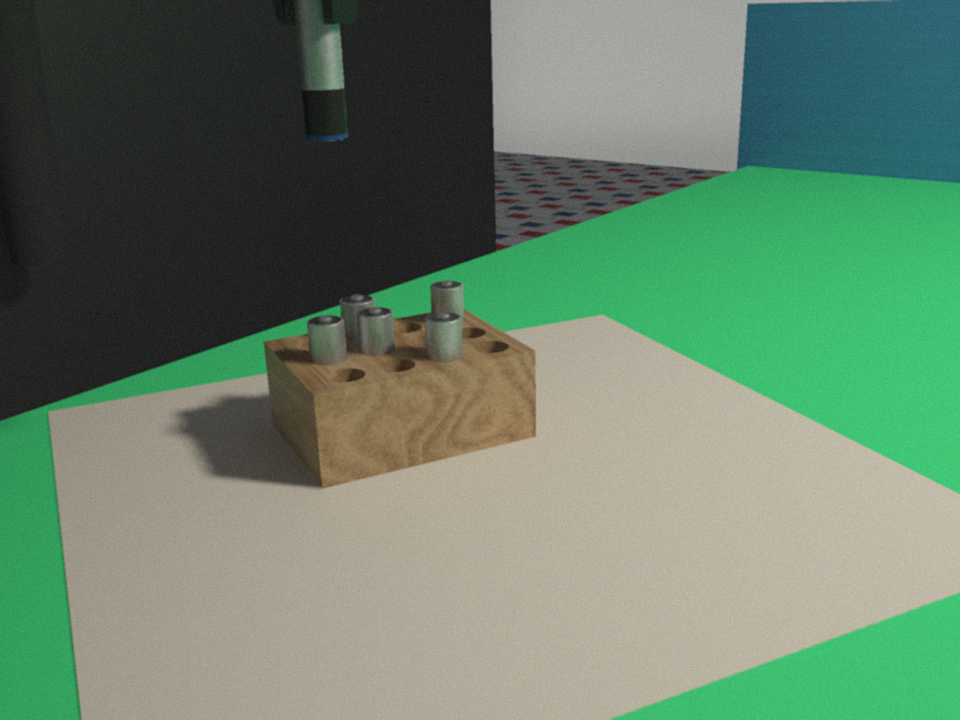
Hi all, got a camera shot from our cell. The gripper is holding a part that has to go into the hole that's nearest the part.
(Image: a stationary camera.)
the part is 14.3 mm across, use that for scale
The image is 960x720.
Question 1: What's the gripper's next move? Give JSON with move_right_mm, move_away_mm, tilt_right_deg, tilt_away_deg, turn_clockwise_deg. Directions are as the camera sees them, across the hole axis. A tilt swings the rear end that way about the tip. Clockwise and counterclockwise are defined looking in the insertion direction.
{"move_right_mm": 0.0, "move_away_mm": 0.0, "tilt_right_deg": 0, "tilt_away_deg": 0, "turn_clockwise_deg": 0}

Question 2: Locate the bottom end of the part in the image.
(327, 138)

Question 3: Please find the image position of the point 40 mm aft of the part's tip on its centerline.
(316, 15)

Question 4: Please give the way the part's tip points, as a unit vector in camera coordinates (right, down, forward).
[0.03, 0.94, 0.34]

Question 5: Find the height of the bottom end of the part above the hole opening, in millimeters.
88 mm

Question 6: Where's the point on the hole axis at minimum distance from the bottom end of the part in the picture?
(327, 138)

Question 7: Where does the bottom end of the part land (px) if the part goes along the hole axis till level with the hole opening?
(346, 375)

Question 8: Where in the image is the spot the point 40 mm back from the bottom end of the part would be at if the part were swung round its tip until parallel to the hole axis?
(317, 15)
